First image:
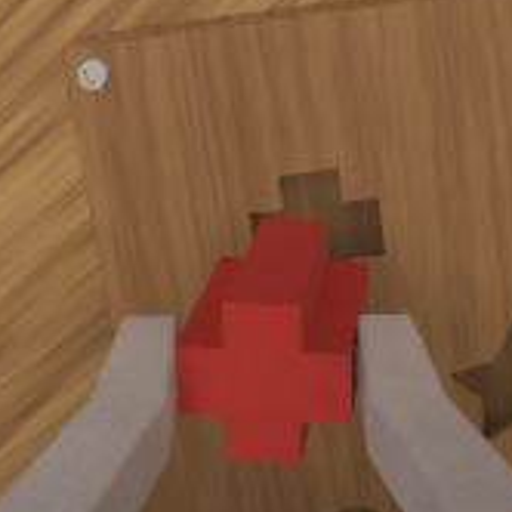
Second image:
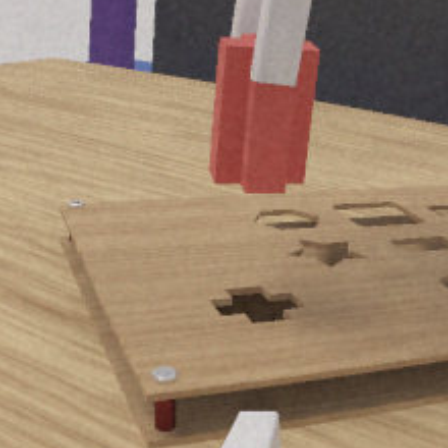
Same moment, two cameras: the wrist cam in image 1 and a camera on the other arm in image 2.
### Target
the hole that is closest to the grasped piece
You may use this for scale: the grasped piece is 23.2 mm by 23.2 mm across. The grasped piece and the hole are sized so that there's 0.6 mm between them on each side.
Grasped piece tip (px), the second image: (256, 177)
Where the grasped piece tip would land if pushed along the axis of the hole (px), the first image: (300, 220)
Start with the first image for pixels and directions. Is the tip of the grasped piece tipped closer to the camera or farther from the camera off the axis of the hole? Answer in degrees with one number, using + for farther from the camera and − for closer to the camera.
-1
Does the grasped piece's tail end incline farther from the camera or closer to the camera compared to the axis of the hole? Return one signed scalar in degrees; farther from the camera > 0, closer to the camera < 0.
1
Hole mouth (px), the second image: (257, 303)
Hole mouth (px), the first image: (317, 234)
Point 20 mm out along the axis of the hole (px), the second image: (260, 234)
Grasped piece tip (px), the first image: (294, 289)
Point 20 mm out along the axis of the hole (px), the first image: (315, 270)
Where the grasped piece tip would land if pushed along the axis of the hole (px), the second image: (249, 308)
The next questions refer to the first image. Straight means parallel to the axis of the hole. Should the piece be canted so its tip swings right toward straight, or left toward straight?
Left
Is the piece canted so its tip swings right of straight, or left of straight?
Right
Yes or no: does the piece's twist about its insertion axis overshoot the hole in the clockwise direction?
Yes
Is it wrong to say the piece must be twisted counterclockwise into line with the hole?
No
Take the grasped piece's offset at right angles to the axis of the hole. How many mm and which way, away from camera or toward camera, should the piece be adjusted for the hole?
3 mm away from the camera.
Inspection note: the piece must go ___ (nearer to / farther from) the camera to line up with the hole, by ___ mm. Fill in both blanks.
Farther from, 3 mm
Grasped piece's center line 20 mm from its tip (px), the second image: (263, 102)
